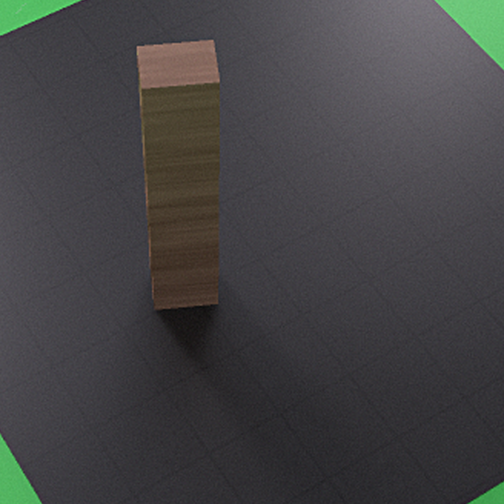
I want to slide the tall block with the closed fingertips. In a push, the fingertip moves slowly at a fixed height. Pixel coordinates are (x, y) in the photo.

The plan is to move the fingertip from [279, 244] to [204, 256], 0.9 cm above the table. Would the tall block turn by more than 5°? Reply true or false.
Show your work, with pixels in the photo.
In the photo, it goes mostly left.
The center of mass is at [181, 187]. Projected to the push's height, it's at [183, 272].
The push's line passes above the center of mass.
Pushing left, above the center of mass, turns it counterclockwise.
Answer: true
